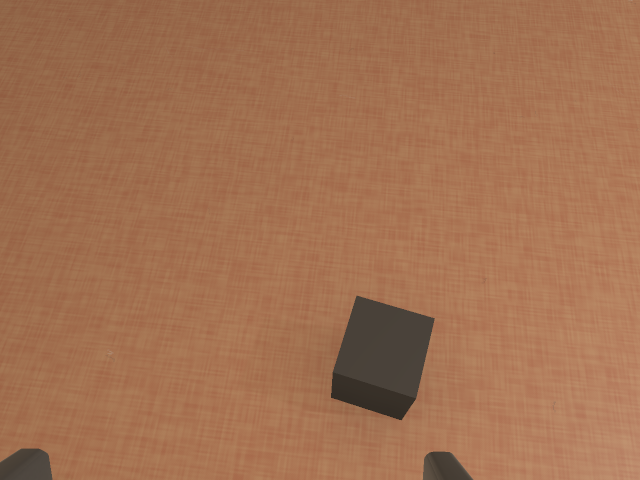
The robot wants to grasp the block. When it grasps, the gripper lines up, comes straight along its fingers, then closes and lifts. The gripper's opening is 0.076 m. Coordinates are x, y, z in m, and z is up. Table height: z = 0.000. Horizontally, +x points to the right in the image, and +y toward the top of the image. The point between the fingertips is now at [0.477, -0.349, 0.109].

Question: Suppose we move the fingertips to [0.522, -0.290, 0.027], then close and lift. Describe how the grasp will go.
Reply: It's held firmly, and lifts cleanly.

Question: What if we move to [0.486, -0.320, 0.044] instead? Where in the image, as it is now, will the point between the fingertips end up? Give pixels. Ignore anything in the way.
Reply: [296, 401]

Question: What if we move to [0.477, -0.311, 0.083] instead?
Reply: [259, 335]
